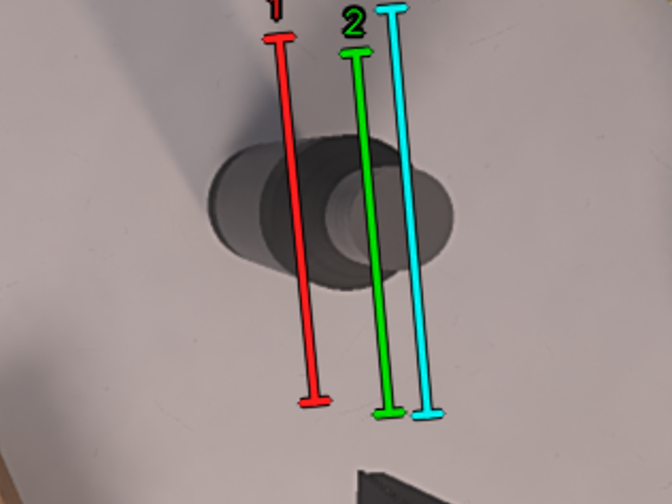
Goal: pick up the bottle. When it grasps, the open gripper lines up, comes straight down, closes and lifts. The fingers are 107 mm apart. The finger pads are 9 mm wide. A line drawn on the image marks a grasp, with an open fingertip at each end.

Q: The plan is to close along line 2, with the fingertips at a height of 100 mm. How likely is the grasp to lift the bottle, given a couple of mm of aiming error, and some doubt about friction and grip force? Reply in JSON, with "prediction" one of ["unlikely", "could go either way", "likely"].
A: {"prediction": "likely"}
